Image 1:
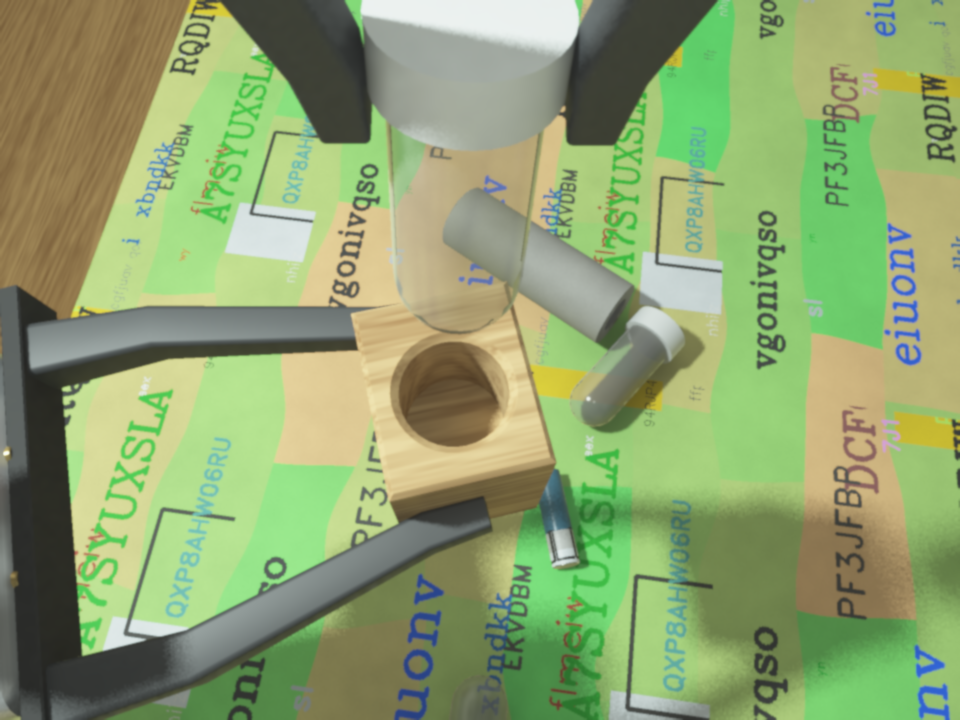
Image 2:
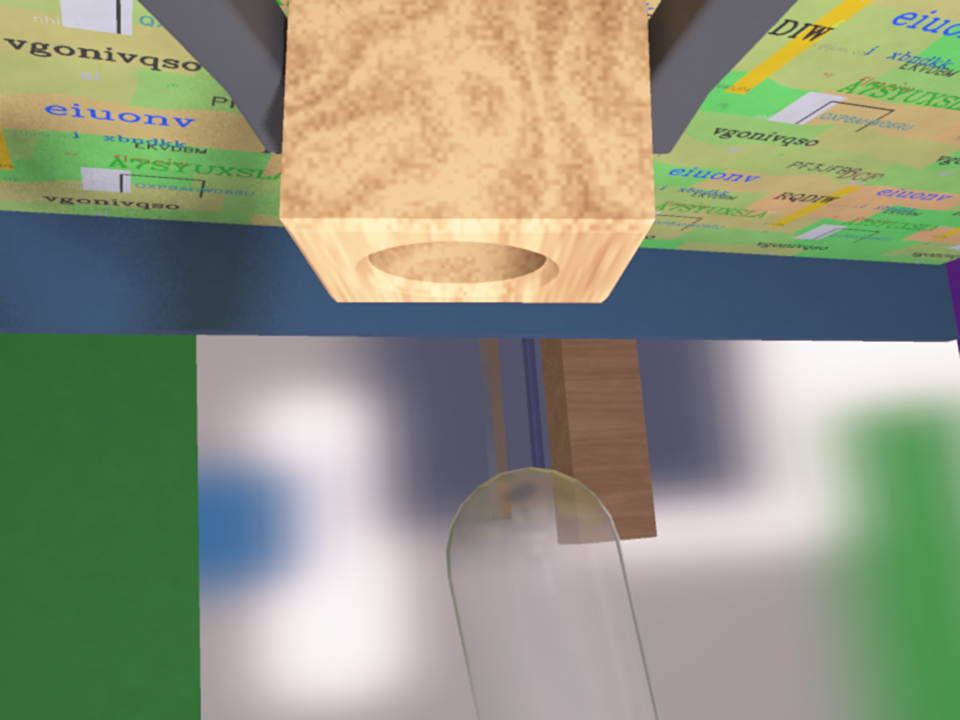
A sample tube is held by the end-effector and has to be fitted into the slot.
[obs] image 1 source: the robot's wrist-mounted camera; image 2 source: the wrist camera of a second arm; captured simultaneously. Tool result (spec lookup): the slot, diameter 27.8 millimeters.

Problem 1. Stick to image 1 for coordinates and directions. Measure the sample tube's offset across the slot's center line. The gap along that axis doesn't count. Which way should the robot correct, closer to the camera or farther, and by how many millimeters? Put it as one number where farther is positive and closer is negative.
-9 mm
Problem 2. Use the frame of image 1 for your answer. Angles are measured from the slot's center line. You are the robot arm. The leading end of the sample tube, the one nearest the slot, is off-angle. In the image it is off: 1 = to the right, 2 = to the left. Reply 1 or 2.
2
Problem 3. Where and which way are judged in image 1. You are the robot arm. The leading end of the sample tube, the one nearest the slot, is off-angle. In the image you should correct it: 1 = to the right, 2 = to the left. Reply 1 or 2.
1
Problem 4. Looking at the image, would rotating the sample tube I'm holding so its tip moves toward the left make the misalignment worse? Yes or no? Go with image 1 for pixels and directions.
Yes
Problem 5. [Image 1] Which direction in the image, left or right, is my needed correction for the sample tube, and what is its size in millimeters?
Left, 1 mm
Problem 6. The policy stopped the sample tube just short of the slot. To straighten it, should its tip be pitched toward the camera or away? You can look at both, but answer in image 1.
Its tip should be pitched away from the camera.
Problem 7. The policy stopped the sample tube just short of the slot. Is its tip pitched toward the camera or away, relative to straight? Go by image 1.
Its tip is pitched toward the camera.
